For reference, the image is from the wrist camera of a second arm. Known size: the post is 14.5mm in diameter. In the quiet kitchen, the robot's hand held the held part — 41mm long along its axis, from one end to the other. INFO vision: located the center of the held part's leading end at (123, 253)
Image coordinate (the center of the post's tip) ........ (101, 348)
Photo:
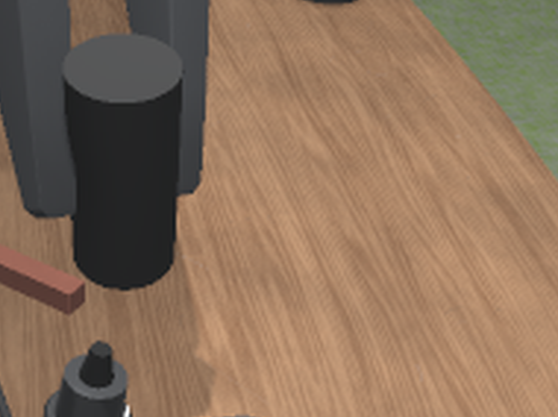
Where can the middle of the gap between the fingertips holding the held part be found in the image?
(118, 205)
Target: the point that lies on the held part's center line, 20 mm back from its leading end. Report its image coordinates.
(123, 170)
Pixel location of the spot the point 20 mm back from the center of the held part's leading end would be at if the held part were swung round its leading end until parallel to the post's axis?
(141, 160)
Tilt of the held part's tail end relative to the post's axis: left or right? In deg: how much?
8° left
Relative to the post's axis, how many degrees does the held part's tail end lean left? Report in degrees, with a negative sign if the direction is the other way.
8
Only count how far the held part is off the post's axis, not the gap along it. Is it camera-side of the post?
Yes.
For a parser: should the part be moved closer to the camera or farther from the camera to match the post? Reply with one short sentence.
It should be moved farther from the camera.
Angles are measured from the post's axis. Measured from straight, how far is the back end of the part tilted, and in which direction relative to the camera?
10°, toward the camera
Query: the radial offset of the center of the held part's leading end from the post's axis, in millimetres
2.2
